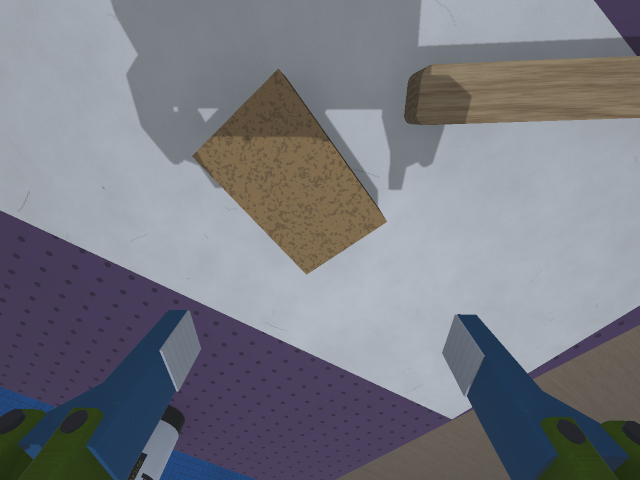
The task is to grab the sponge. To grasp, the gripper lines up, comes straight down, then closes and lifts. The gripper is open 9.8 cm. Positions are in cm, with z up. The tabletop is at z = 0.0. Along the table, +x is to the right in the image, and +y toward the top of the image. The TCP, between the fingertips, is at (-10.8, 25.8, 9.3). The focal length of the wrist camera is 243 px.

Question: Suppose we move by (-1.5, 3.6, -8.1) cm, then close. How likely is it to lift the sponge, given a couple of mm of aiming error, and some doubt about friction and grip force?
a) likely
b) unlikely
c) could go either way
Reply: c

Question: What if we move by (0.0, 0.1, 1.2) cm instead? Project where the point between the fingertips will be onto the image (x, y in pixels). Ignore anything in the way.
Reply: (320, 358)

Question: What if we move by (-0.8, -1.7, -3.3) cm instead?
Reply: (306, 307)

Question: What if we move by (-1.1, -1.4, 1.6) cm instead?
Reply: (290, 396)

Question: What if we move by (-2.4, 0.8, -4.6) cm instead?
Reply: (278, 254)
